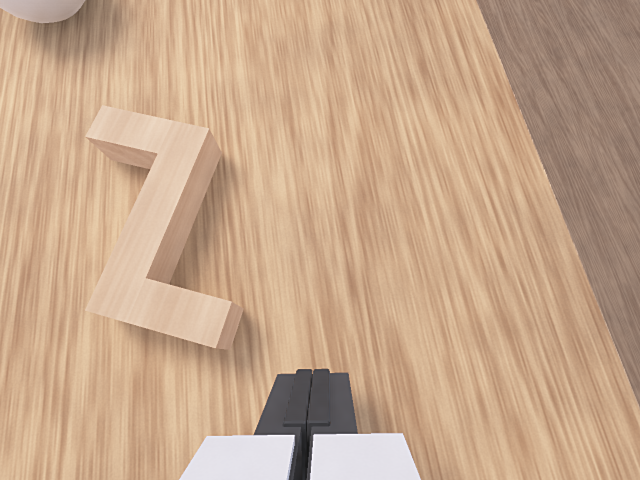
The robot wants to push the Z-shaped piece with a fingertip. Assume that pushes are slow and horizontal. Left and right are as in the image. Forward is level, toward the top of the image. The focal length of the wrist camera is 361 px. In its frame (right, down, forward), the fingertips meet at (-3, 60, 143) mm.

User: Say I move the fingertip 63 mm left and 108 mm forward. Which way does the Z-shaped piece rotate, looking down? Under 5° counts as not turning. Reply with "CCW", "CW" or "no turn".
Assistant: CCW

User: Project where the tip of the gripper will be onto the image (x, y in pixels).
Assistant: (188, 155)
